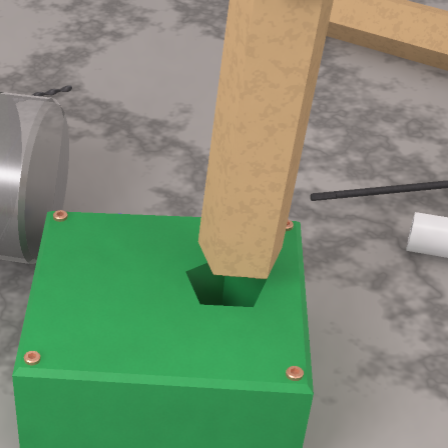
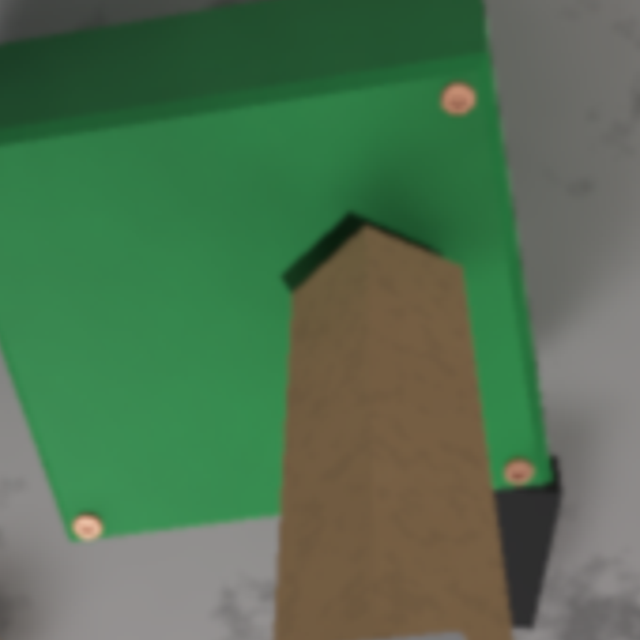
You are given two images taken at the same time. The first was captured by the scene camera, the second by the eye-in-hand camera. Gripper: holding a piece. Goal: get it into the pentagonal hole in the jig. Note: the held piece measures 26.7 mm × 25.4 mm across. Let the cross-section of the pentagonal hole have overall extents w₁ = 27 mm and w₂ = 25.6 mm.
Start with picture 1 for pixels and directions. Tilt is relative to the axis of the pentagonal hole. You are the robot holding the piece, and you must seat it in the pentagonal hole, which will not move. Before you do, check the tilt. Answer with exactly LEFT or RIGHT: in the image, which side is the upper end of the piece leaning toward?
RIGHT
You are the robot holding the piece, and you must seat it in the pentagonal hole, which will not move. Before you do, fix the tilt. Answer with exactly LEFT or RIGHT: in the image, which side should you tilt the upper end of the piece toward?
LEFT
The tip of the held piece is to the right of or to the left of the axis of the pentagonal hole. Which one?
Right
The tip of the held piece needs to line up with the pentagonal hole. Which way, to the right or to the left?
Left
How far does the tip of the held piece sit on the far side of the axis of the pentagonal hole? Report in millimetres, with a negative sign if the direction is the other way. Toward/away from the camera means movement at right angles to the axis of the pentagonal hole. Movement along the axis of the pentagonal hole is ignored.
+2.7
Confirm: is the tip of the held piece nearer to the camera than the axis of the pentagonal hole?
No
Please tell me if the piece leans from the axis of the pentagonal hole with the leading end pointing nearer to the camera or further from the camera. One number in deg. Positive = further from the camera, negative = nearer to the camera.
0
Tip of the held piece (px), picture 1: (239, 256)
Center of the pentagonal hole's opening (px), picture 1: (226, 282)
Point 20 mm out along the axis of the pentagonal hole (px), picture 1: (232, 233)
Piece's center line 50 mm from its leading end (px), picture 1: (262, 120)
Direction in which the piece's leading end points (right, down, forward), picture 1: [0.01, 0.70, 0.72]
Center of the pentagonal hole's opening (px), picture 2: (365, 287)
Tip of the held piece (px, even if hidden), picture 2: (381, 300)
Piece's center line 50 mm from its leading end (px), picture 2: (390, 500)
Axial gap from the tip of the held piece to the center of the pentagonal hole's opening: 9.1 mm
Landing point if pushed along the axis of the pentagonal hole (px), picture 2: (382, 271)
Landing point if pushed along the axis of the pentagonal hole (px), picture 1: (236, 277)
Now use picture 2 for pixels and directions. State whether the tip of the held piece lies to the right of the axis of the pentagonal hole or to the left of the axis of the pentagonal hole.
Right
